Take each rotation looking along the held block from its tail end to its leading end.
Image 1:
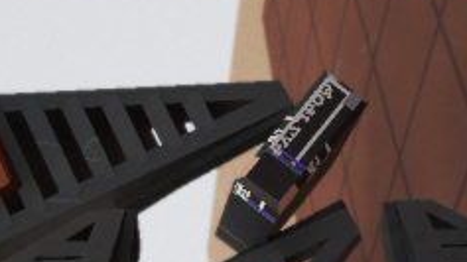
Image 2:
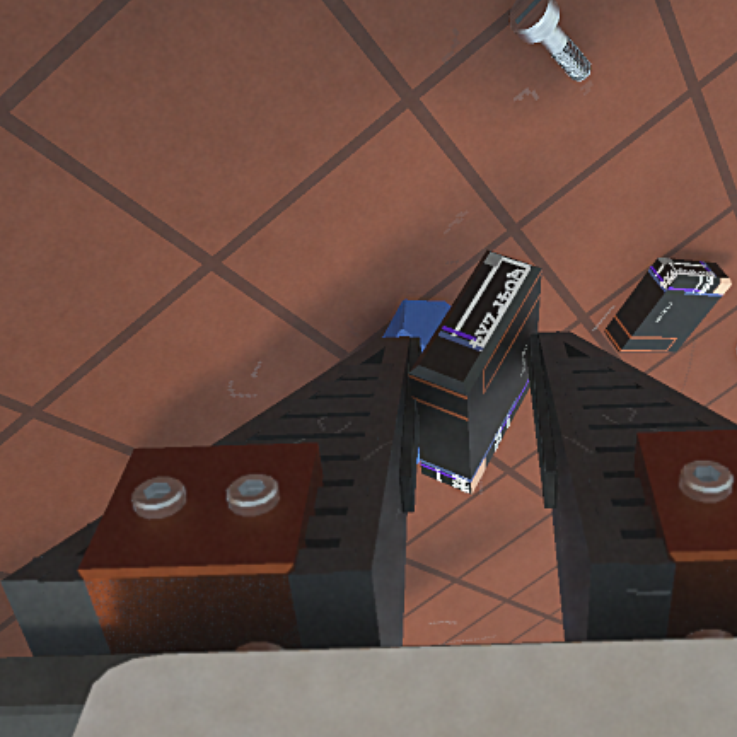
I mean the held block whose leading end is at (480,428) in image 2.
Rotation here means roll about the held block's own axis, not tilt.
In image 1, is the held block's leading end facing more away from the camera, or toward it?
toward
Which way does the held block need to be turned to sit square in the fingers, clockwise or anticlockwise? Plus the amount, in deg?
27° anticlockwise
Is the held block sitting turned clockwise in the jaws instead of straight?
yes
